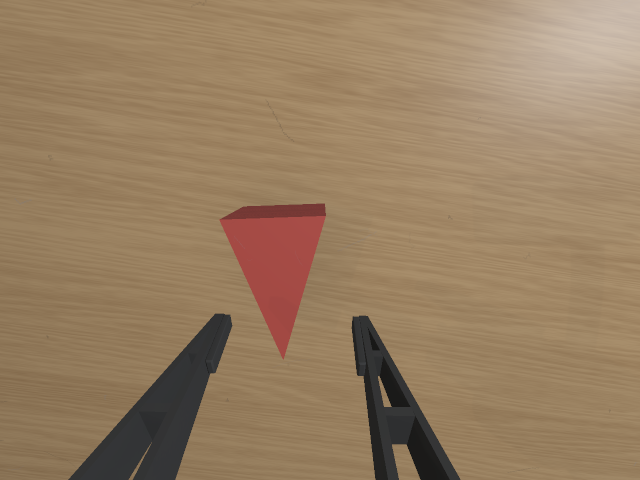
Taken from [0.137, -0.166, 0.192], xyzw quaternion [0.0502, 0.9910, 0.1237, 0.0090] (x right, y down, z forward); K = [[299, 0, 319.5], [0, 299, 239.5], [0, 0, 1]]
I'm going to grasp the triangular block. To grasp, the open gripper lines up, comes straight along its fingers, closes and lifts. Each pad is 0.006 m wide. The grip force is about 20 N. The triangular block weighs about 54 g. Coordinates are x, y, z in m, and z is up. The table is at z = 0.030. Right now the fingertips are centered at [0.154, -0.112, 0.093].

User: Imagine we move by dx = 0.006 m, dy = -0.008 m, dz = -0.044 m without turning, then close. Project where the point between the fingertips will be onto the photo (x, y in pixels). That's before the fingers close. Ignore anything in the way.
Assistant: [285, 263]

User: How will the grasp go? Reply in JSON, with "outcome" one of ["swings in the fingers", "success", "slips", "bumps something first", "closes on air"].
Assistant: {"outcome": "success"}

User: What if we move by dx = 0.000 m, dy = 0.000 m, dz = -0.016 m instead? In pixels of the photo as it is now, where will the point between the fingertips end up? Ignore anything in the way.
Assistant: [295, 301]

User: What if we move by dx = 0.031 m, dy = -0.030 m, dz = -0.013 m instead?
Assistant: [204, 240]

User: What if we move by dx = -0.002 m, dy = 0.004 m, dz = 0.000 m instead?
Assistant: [299, 328]

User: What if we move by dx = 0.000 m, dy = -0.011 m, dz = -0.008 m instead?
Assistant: [290, 283]
